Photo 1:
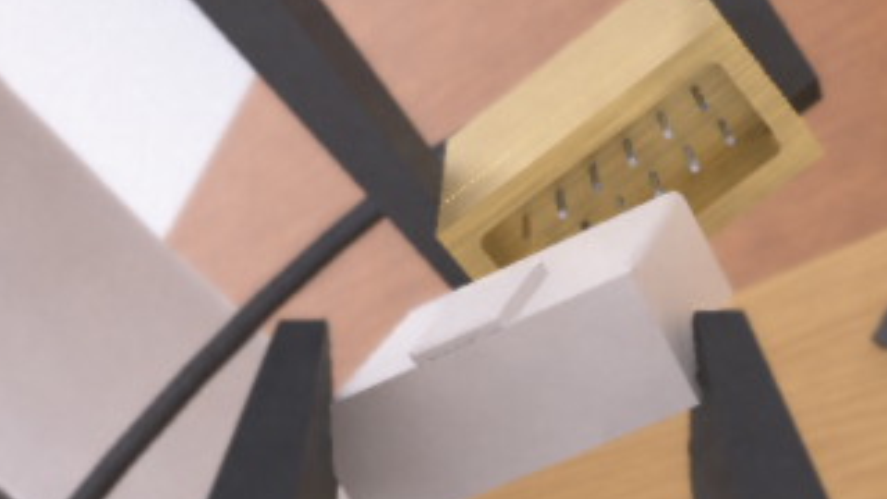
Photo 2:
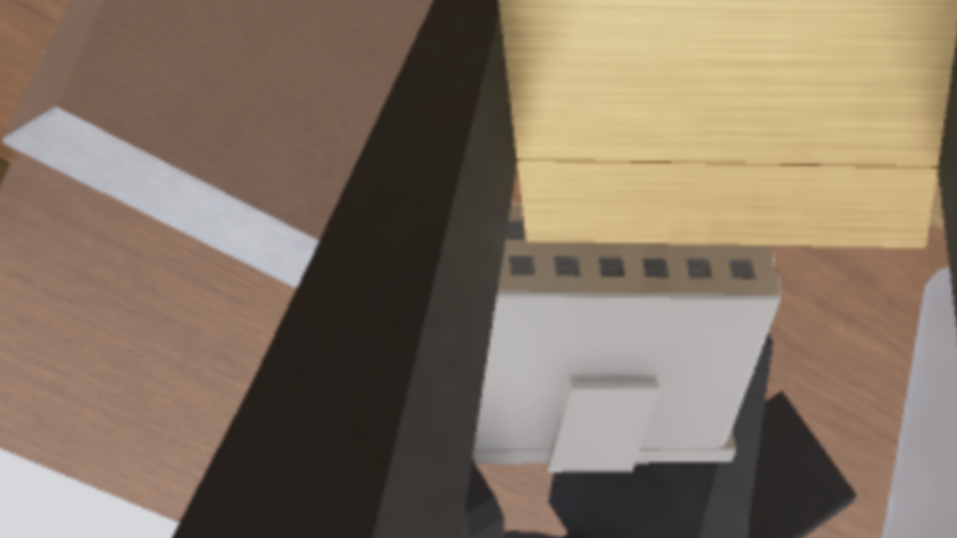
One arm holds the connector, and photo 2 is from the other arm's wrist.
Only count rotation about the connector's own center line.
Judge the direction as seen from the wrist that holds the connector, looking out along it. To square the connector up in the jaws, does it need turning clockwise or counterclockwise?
Clockwise
